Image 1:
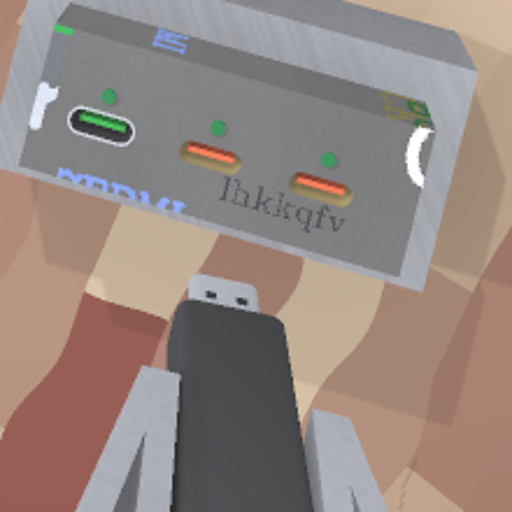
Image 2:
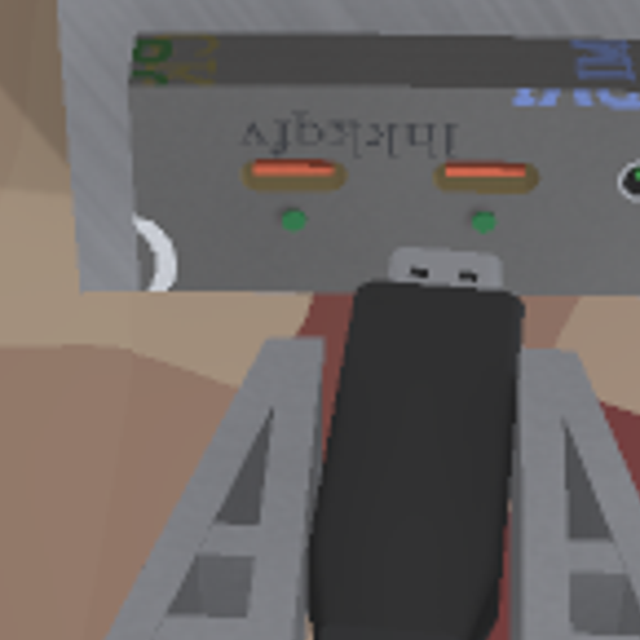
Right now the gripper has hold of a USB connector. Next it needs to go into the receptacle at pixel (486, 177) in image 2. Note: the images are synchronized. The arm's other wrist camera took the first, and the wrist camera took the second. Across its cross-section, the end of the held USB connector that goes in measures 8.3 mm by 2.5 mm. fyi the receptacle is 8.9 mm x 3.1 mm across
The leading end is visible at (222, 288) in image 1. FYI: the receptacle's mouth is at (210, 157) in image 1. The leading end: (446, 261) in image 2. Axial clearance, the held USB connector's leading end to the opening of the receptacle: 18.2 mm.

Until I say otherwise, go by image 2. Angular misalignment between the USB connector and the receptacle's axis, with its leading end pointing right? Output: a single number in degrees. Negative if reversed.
+7

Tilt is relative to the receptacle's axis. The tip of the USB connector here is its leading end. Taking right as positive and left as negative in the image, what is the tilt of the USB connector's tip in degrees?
7°
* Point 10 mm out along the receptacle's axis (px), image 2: (493, 247)

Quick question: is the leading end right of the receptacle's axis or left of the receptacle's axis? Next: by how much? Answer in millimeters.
3.7 mm left

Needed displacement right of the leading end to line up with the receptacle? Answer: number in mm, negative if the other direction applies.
+3.7

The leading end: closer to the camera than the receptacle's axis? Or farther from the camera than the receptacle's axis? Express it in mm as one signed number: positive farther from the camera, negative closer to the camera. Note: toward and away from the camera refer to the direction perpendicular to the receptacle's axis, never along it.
-4.9

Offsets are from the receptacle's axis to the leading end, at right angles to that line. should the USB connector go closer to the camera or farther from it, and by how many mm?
farther from the camera, 4.9 mm
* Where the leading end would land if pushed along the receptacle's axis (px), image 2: (437, 131)
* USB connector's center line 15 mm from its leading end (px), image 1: (229, 397)
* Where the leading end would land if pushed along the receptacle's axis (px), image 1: (231, 196)
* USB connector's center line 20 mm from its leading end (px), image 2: (423, 436)
